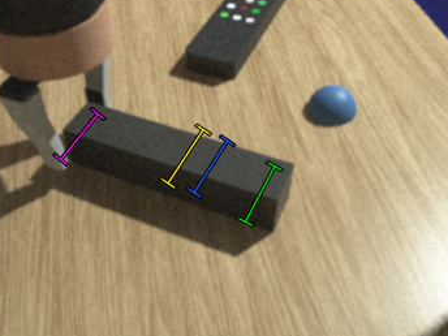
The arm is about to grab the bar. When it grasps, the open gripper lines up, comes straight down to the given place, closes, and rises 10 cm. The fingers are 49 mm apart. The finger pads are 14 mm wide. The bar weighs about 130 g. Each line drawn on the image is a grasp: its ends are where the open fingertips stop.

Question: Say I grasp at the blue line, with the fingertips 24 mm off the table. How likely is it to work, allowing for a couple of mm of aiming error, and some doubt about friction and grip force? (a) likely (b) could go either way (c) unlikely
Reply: a
